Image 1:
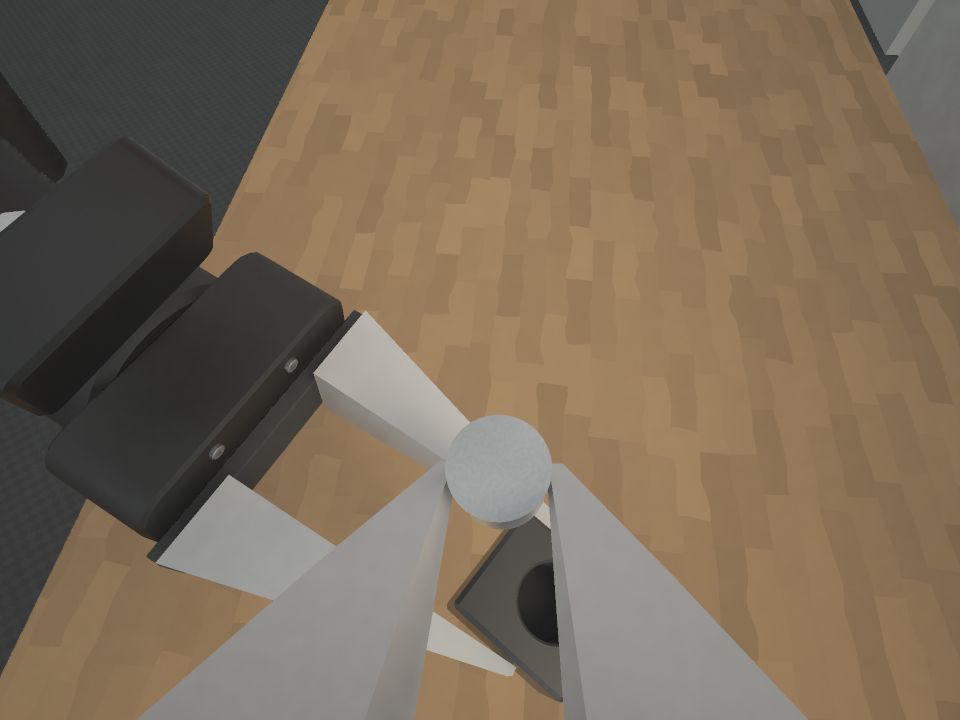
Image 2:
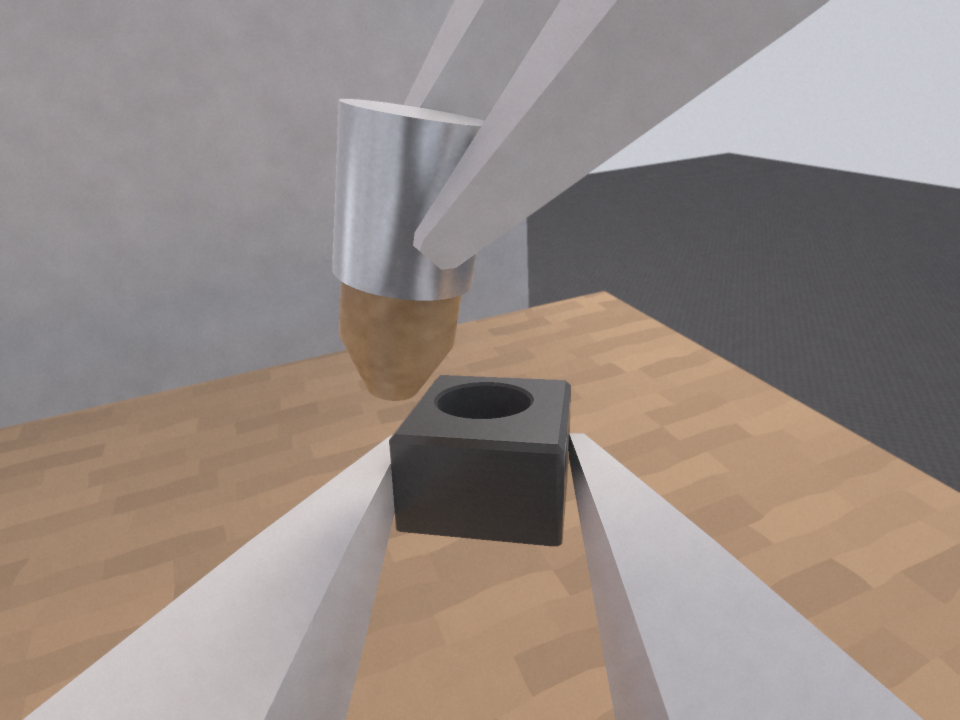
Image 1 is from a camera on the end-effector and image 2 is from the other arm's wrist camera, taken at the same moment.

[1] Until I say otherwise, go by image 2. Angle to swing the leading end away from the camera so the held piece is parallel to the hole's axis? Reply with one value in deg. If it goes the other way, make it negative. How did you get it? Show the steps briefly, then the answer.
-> If it were straight, the held piece would be seen about 70° from end-on
It's seen about 60° from end-on
Its back end leans 70 - 60 = 10° toward the camera, so its leading end points away from the camera
Final answer: -10
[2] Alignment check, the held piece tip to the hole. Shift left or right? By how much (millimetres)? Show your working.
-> Leading end at (392, 387), hole at (483, 399)
Gap along the axis ≈ 14.6 mm
Pushed straight in, it lands at (397, 458)
Its miss has a component of 87.5 px left
Scale that way ≈ 4.59 px/mm
Offset = 87.5 / 4.59 = 19.1 mm
Final answer: Right, 19.1 mm
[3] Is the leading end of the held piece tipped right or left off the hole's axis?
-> Left
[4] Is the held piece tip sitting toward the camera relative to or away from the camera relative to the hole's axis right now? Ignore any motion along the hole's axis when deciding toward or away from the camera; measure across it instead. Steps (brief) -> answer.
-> Image 2: leading end at (392, 387), hole at (483, 399)
Image 1: leading end at (503, 493), hole at (555, 601)
Let g be the gap along the axis, d the offset away from image 2's camera, and s the offset to the right in image 2
s ≈ -19.0 mm
In image 2 it looks 2.5 mm out along the axis: 0.93 g + 0.37 d + 0.03 s = 2.5
In image 1 it looks -10.8 mm out along the axis: 0.28 g + 0.84 d - 0.47 s = -10.8
Solving: g = 14.6 mm, d = -28.3 mm
Final answer: Toward
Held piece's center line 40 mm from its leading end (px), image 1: (499, 472)
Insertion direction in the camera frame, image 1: [-0.15, 0.41, 0.90]
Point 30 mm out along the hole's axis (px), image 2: (481, 276)
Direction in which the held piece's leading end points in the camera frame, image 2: [-0.15, 0.88, 0.44]
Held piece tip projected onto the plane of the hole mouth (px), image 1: (494, 502)
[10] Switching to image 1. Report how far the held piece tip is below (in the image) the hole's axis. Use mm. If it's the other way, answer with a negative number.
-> -29.0
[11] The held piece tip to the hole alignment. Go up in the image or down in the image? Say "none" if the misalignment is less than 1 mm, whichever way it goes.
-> Down
